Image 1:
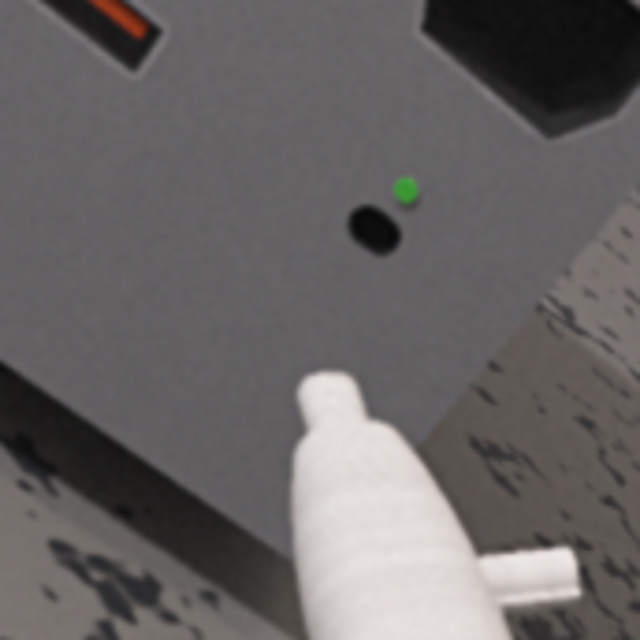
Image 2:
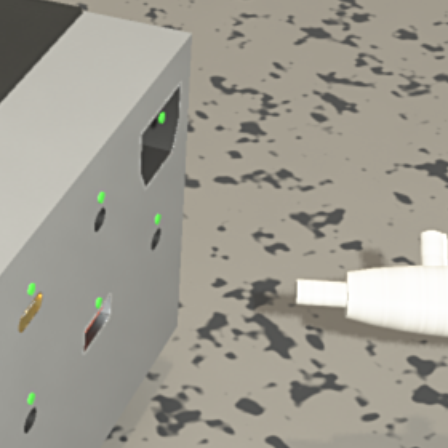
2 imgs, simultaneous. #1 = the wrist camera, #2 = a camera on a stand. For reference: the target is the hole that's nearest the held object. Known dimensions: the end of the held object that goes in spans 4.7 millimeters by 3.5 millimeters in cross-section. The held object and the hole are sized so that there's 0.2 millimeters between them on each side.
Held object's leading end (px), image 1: (326, 391)
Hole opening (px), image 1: (374, 230)
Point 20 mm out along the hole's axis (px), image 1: (355, 307)
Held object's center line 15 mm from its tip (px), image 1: (365, 510)
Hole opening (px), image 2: (155, 239)
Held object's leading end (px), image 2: (296, 291)
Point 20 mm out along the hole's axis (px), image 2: (257, 266)
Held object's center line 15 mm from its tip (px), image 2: (379, 297)
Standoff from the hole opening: 27 mm
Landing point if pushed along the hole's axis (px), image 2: (157, 254)
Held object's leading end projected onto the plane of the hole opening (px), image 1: (356, 276)
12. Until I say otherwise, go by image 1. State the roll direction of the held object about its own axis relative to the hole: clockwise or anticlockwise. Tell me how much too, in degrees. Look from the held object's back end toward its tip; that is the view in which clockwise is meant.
36° anticlockwise
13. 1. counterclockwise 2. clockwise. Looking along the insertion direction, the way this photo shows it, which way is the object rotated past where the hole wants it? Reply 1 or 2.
1
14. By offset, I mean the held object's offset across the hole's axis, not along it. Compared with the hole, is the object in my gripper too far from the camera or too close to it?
It's too far from the camera.
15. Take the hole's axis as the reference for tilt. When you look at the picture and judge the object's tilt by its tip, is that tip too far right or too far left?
The tip is too far left.
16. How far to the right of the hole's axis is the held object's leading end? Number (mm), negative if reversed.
0
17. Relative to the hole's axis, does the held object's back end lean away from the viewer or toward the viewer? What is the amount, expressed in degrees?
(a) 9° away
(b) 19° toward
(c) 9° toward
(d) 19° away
a
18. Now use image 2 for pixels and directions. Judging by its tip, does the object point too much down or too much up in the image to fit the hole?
down
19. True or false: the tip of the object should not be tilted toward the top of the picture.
False
